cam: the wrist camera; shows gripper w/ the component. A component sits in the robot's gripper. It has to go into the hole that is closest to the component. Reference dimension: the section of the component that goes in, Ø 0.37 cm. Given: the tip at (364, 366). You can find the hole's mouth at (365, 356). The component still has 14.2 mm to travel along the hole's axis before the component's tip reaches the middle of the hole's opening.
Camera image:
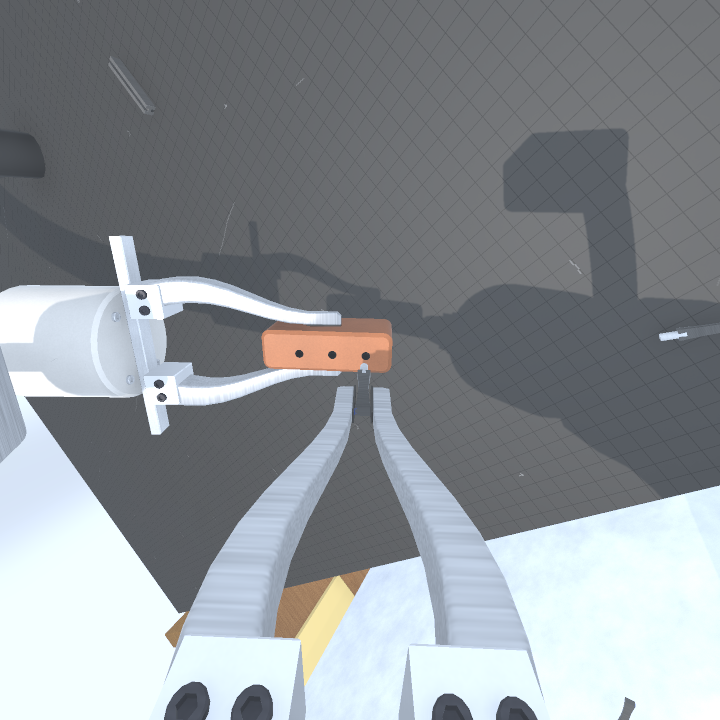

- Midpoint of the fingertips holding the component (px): (363, 390)
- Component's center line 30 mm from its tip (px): (363, 400)
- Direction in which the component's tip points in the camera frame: [0.02, -0.40, 0.92]
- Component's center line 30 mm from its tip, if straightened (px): (359, 395)
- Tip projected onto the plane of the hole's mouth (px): (365, 356)
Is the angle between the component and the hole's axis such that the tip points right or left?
Left
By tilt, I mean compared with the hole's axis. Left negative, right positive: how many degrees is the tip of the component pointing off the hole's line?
-3°
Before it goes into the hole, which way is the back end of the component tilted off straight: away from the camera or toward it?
The back end is tilted 4° away from the camera.
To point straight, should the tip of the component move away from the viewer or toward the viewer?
away
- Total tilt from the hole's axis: 5°
